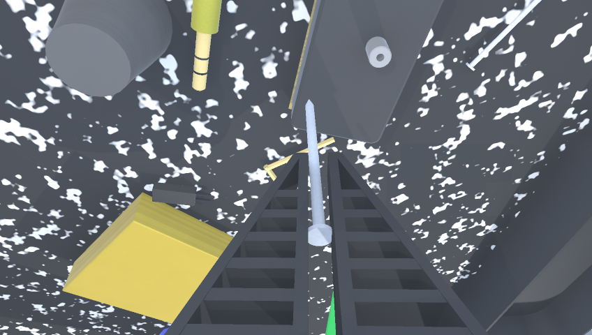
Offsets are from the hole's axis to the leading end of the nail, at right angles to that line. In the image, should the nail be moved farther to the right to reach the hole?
Yes
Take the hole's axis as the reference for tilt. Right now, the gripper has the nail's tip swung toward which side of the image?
Left
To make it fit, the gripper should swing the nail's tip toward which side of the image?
Right
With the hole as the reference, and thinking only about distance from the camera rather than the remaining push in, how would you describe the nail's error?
Closer to the camera than the target
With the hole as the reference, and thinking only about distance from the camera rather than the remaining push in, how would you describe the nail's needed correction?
Further from the camera
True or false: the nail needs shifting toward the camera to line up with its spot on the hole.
False
